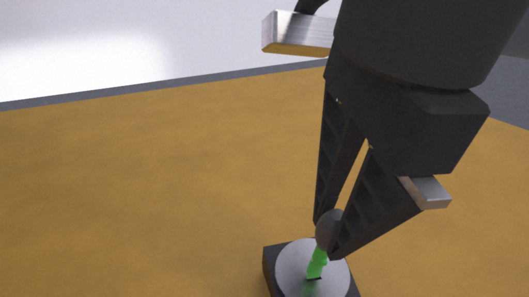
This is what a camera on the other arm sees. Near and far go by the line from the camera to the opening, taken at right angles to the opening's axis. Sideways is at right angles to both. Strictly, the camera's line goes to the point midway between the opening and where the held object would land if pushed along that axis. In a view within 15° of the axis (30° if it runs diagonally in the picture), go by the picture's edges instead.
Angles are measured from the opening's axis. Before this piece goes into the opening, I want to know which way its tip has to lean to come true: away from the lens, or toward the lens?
Away from the lens
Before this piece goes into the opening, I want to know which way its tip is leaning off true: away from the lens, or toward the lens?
Toward the lens
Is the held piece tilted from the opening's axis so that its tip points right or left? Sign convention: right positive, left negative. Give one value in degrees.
-3
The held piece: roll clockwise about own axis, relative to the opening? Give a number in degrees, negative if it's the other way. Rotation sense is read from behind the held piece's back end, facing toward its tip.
0
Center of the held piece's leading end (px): (311, 275)
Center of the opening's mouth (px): (313, 276)
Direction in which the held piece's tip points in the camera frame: [-0.16, 0.77, 0.62]
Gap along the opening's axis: 2.9 mm
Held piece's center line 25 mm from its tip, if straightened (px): (317, 258)
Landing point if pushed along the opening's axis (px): (311, 276)
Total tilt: 11°
